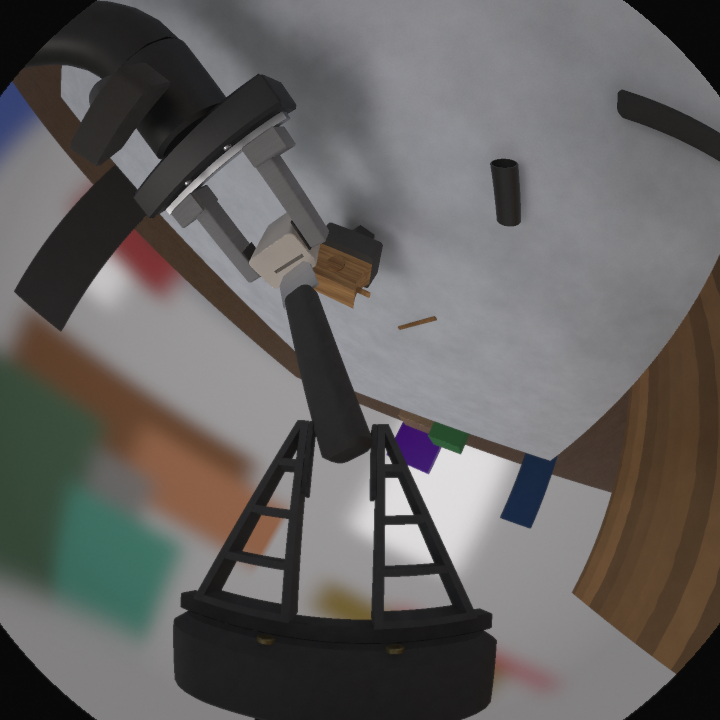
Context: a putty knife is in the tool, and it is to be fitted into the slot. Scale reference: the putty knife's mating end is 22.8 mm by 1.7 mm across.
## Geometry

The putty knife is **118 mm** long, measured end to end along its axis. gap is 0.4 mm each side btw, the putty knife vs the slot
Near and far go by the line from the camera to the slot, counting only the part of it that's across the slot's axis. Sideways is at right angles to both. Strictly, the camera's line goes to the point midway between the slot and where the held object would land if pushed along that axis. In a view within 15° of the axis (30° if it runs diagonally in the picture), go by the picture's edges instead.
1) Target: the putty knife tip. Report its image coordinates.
(293, 269)
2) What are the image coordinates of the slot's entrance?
(288, 263)
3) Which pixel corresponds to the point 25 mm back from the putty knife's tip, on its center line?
(299, 291)
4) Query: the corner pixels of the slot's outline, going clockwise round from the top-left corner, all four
(274, 271), (301, 253), (304, 256), (276, 273)
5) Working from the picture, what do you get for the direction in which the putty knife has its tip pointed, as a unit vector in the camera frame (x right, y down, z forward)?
[-0.31, -0.72, 0.61]
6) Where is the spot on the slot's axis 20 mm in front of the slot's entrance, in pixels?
(283, 282)
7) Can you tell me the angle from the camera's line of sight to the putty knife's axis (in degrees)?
29.8
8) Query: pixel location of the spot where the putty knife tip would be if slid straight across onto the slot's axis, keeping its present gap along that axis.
(285, 273)
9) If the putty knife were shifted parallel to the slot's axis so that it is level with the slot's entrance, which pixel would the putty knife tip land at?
(296, 259)
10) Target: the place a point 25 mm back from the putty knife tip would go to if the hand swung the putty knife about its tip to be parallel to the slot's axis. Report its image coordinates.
(286, 294)
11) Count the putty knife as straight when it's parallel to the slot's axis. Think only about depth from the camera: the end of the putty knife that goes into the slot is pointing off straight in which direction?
Away from the camera
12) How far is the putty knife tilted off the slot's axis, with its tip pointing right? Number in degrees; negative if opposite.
-14.3
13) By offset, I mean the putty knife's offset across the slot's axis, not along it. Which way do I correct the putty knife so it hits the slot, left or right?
left
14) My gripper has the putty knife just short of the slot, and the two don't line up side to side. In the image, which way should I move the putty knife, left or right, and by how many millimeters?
Left, 3.8 mm
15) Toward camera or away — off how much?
4.9 mm toward the camera.
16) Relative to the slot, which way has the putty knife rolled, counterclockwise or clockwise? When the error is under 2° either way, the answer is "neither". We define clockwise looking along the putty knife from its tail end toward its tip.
neither
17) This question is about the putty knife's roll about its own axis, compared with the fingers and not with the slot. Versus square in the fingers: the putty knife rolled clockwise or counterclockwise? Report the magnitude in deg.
32.0° counterclockwise
